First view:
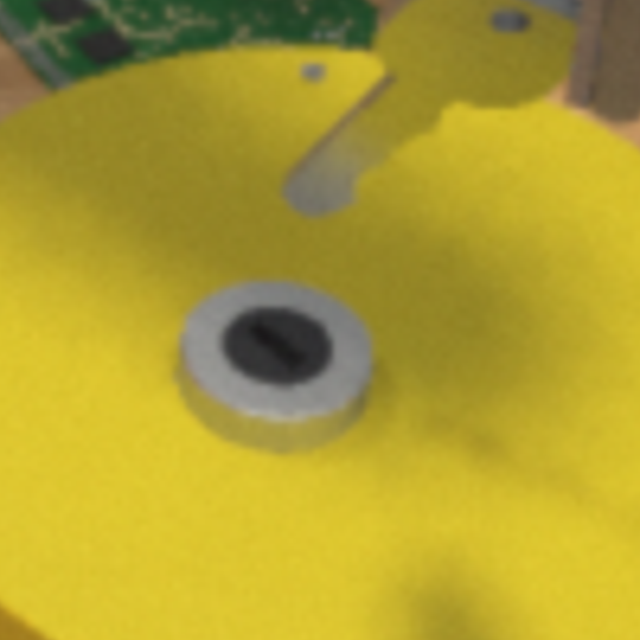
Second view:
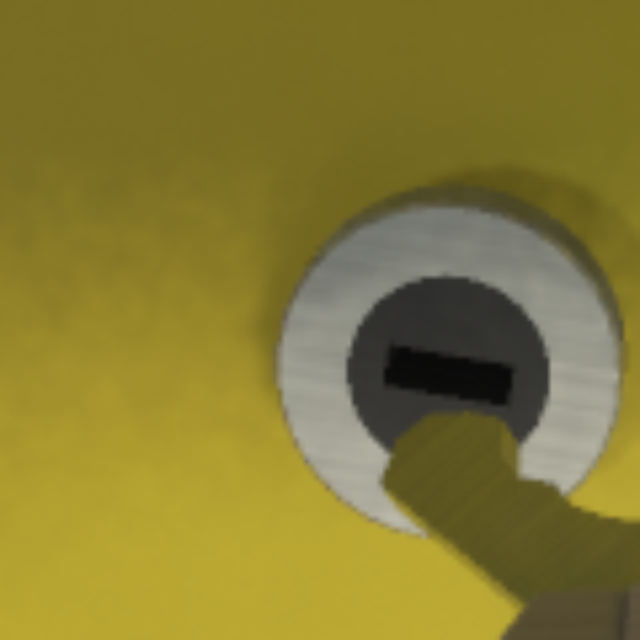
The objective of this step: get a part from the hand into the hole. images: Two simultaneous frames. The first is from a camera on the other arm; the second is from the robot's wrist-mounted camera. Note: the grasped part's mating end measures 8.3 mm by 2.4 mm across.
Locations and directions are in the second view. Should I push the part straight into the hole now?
No. Swing the part's rear end 28° left and 5° up in the image, pivoting on its tip. Twist it 43° clockwise, as seen from its rear end. Shift the part 1.4 mm down in the image. Then push it straight in.

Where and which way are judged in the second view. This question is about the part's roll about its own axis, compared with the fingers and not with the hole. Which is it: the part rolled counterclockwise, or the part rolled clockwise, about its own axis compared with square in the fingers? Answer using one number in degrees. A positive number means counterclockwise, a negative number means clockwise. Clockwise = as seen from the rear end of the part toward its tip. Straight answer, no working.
30

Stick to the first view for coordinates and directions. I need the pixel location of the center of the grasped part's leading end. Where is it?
(303, 204)

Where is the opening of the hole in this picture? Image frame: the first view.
(277, 345)

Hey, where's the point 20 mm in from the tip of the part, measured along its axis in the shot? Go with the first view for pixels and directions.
(381, 130)

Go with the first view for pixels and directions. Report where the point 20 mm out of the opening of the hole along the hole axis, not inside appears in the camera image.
(293, 228)

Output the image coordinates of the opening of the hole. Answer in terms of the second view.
(448, 375)

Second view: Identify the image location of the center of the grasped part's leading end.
(421, 440)

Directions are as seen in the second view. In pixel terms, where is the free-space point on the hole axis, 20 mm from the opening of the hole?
(422, 450)

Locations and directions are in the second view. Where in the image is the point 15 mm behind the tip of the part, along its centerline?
(522, 519)

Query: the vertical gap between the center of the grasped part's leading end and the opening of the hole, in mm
22.9

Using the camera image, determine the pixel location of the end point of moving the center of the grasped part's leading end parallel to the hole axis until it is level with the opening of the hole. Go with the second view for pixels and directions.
(451, 356)

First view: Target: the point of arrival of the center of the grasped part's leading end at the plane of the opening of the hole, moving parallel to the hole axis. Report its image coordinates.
(285, 340)

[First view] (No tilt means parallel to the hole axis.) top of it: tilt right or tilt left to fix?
left
